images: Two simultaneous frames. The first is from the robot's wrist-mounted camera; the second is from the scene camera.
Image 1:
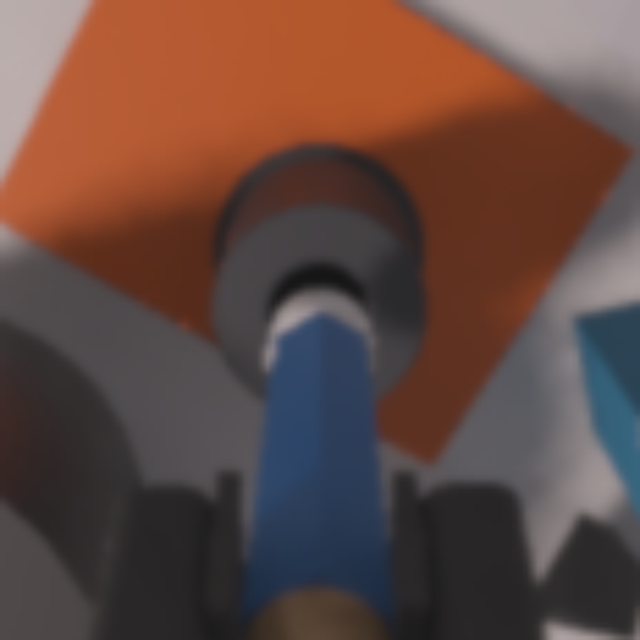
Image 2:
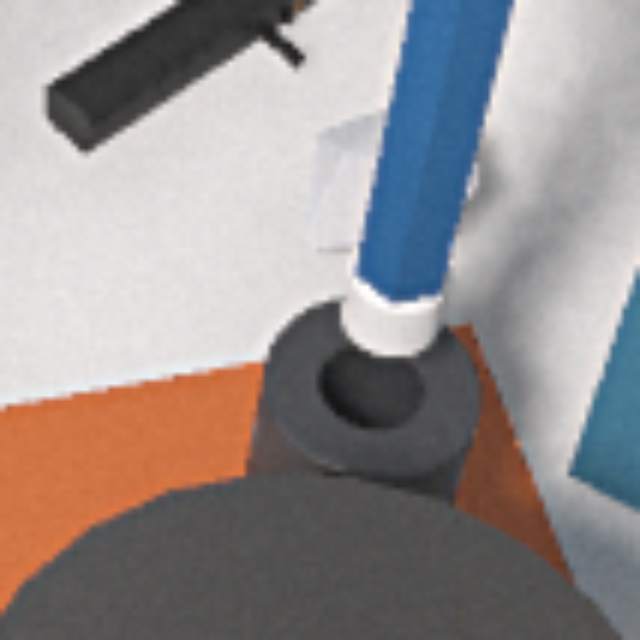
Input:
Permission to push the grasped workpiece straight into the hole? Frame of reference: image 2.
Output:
Yes. It's lined up and straight, so slide it straight in.
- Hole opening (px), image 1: [320, 314]
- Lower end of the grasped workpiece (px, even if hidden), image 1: [320, 339]
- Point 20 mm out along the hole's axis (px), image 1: [320, 356]
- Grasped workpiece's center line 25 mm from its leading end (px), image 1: [320, 401]
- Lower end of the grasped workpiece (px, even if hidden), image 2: [389, 321]
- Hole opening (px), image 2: [372, 383]
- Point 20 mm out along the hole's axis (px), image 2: [399, 270]
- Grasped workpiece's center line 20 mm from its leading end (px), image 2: [416, 202]
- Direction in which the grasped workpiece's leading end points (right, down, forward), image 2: [-0.03, 0.61, 0.80]
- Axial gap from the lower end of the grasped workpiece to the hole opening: 11 mm
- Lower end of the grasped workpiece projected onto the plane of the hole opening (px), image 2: [374, 384]
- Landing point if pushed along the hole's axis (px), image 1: [320, 315]
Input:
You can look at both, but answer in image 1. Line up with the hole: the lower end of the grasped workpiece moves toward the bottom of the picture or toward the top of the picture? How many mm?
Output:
0 mm
